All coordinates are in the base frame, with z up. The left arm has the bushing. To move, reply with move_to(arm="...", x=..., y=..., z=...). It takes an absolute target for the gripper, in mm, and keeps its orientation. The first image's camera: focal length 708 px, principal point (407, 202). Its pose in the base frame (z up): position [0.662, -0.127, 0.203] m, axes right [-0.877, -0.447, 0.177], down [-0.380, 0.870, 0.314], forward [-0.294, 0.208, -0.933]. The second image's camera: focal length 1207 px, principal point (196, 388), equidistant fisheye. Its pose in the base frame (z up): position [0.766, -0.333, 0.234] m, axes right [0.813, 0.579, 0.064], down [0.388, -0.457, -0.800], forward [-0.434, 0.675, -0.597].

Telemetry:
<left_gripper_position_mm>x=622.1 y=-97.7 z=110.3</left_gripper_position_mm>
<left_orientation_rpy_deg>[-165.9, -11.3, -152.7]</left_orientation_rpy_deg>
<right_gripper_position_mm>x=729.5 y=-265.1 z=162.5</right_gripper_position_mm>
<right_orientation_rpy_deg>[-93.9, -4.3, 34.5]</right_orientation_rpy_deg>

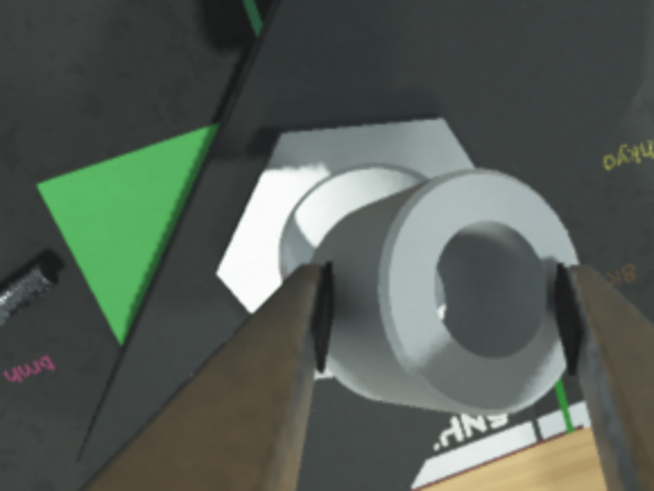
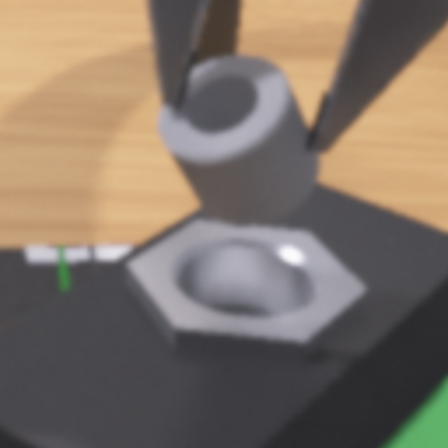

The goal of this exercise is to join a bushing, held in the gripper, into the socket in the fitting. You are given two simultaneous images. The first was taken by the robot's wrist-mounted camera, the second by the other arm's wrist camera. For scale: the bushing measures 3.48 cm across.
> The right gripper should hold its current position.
move_to(arm="right", x=729.5, y=-265.1, z=162.5)

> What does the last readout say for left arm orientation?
[-165.9, -11.3, -152.7]
